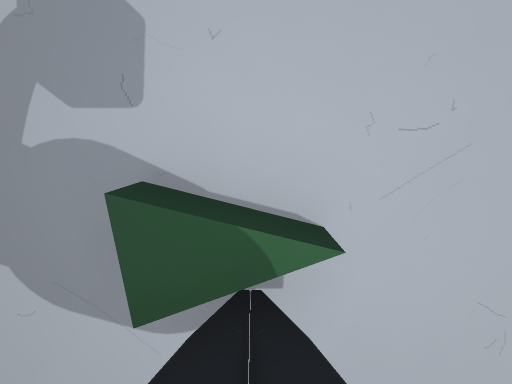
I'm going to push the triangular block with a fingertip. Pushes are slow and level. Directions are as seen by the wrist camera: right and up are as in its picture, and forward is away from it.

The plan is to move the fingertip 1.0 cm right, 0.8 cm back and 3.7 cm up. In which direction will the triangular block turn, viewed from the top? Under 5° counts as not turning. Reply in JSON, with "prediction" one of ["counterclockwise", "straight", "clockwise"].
{"prediction": "counterclockwise"}
